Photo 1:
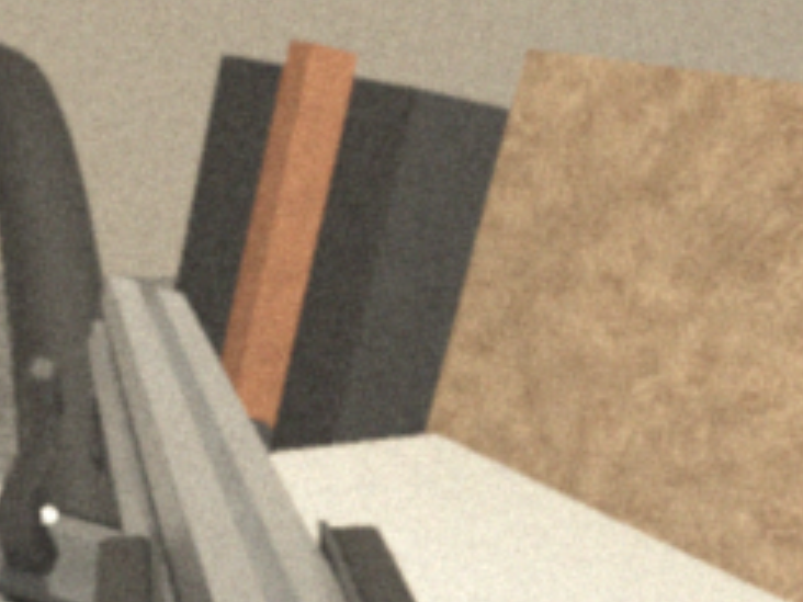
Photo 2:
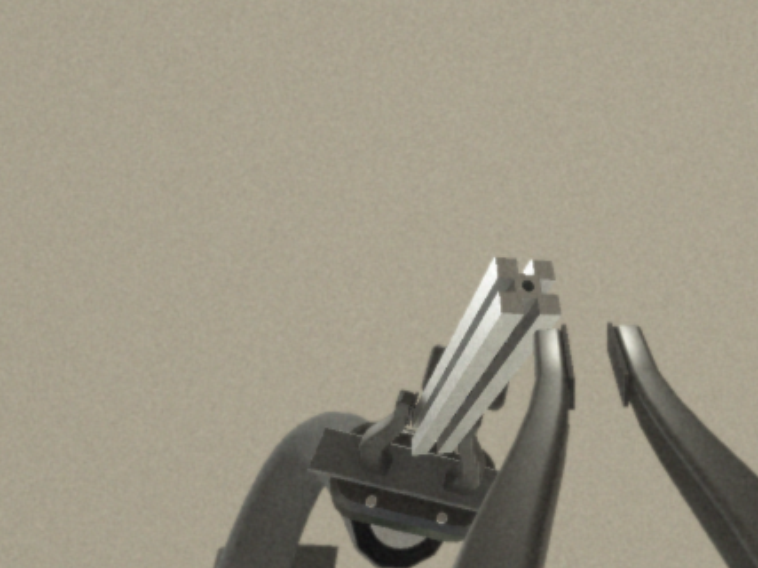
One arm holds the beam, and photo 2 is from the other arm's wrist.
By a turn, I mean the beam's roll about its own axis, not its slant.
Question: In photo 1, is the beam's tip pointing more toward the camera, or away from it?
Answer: away
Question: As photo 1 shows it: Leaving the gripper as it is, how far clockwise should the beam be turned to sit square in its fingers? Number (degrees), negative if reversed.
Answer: -19
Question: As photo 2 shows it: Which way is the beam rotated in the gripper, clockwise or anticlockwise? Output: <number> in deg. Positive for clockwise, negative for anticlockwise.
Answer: -19
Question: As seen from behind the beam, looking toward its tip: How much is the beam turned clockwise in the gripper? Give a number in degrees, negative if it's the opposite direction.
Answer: 19
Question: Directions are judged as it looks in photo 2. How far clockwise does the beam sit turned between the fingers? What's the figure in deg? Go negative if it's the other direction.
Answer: -19
